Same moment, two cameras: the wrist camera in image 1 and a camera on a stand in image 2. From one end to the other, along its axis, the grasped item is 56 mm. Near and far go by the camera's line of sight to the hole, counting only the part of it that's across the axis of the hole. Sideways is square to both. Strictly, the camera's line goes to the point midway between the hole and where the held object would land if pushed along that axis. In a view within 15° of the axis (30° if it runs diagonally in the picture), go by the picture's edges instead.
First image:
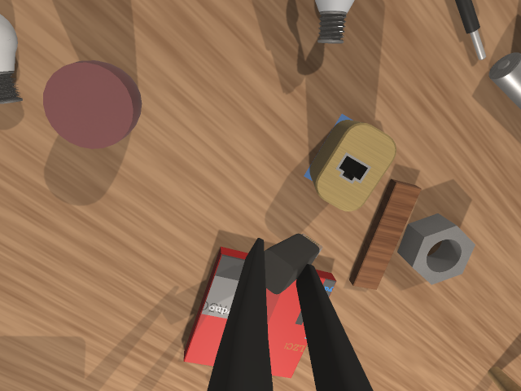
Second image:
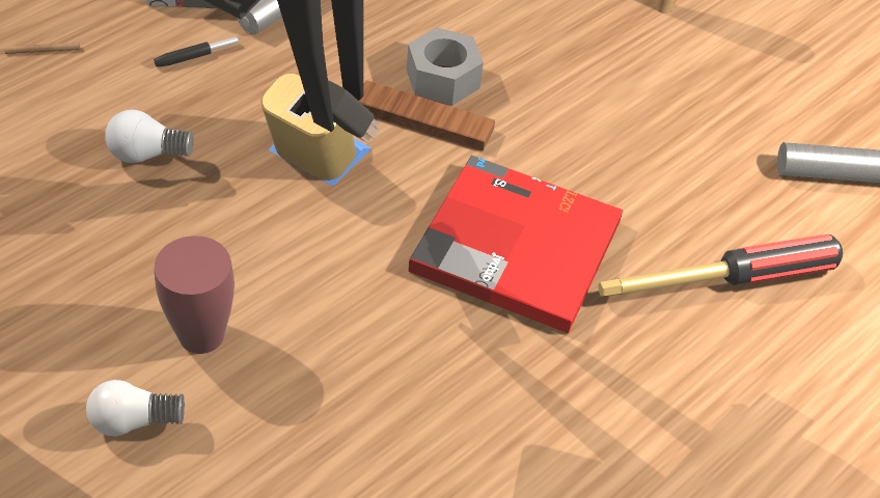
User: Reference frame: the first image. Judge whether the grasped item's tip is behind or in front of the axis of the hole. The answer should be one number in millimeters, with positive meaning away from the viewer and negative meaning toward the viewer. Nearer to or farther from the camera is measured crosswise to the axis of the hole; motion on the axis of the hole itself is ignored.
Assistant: 23.8
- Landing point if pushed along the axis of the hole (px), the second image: x=370, y=141
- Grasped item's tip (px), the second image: x=368, y=130
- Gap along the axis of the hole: 10.1 mm
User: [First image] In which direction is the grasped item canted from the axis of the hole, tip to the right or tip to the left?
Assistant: Right
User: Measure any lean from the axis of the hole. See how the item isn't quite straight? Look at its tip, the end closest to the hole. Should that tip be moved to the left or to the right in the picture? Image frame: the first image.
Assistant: Left
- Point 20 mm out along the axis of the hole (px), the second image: x=295, y=81
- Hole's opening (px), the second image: x=302, y=105
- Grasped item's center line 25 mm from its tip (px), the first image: x=296, y=255
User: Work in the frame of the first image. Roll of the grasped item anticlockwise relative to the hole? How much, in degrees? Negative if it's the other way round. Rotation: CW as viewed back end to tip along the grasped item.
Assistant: 0
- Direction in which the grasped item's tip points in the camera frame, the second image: [0.26, 0.18, 0.95]
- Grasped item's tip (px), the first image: x=309, y=245
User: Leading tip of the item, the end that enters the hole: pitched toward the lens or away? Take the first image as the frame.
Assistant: Away
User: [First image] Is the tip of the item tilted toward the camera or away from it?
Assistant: away
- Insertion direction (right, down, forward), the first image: [0.06, -0.24, 0.97]
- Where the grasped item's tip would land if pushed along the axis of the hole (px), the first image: x=308, y=238
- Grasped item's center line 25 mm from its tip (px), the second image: x=351, y=116
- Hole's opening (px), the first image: x=353, y=168
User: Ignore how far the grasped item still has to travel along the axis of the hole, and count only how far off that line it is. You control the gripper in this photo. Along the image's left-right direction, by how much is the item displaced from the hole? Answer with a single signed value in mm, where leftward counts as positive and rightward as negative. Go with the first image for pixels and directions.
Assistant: +35.5 mm
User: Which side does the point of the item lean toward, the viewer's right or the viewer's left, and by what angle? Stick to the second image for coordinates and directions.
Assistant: The viewer's right, 16°
